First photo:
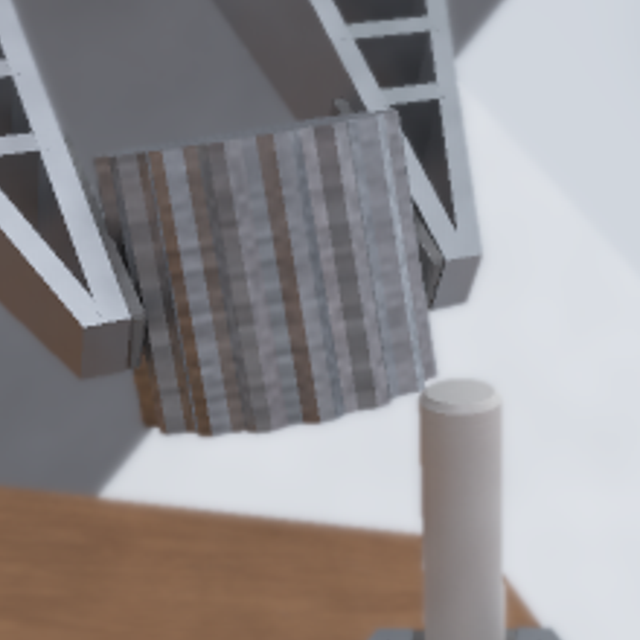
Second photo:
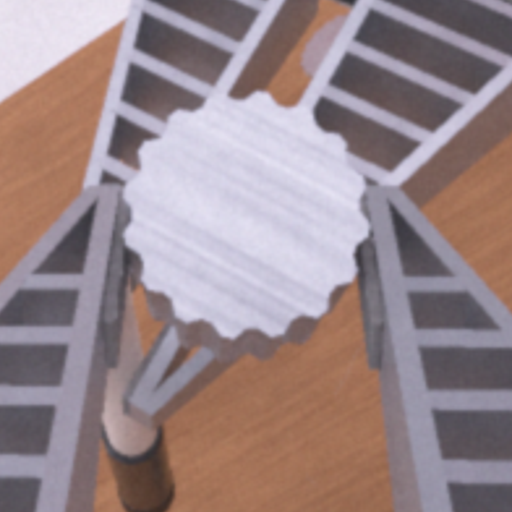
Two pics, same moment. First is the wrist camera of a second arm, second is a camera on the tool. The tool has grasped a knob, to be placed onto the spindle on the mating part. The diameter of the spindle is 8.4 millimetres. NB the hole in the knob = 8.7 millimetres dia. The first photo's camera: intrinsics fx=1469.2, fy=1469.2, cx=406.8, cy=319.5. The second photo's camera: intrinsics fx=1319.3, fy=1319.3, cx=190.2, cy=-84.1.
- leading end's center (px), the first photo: (290, 394)
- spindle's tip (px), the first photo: (460, 390)
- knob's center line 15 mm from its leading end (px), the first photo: (263, 232)
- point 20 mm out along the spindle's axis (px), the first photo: (456, 193)
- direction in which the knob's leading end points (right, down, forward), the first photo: [0.15, 0.97, 0.17]
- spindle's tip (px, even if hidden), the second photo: (94, 276)
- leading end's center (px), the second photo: (239, 250)
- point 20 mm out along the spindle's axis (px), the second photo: (79, 211)
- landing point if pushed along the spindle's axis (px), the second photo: (239, 263)
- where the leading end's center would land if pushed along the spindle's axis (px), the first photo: (293, 437)

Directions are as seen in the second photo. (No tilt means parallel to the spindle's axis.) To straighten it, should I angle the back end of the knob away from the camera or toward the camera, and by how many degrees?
Away from the camera, 12 degrees

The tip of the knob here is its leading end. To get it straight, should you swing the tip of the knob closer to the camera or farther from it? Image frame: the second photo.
closer

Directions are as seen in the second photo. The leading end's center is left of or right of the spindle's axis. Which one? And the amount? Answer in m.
right, 0.019 m

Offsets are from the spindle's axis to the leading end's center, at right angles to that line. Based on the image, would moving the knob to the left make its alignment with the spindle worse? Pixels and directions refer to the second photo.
No
